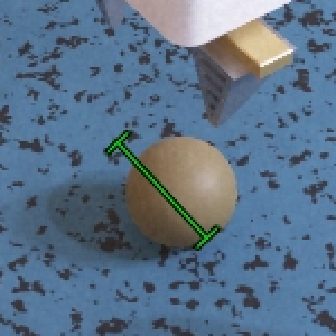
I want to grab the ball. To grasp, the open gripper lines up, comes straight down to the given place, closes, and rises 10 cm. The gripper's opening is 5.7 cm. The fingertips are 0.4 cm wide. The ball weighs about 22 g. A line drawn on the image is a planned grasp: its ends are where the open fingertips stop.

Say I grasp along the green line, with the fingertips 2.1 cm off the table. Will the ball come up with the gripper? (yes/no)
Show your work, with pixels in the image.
Open fingertips: [117, 142] and [206, 238]
Way in: clear.
The fingers overlap it by 1.9 cm from their tips.
Width at the pads: 3.9 cm
Once gripped, the pads press on it about 10° from head-on.
Weight: about 22 g
Center of mass: [181, 192], 0.6 cm horizontally from the middle of where it's gripped
The pads can hold that.
Answer: yes
